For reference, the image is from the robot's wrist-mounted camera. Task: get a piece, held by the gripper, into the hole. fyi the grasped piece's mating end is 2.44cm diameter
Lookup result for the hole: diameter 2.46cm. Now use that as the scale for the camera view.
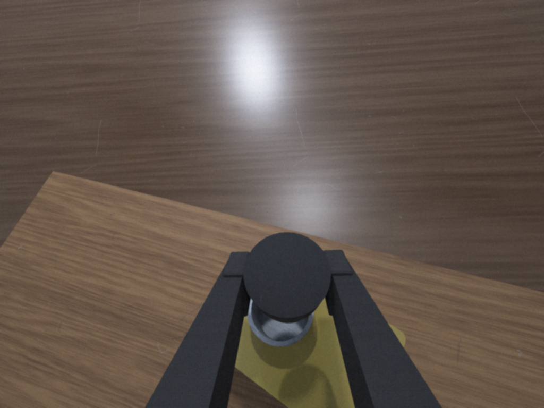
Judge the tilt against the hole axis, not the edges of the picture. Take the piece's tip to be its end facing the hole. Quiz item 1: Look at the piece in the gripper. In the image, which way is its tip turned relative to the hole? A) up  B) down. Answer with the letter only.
B

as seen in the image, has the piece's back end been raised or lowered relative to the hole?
it's been raised.

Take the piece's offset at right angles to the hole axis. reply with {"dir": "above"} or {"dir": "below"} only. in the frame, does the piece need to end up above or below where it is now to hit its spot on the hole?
{"dir": "below"}

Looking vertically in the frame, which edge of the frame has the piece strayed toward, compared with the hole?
The top edge

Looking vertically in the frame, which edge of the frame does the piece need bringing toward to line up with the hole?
The bottom edge

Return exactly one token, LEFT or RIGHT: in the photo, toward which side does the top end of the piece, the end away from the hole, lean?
RIGHT

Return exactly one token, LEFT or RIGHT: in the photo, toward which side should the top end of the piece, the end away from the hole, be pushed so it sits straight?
LEFT

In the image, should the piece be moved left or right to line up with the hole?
Left

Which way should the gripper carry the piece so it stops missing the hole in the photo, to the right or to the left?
It should carry it to the left.
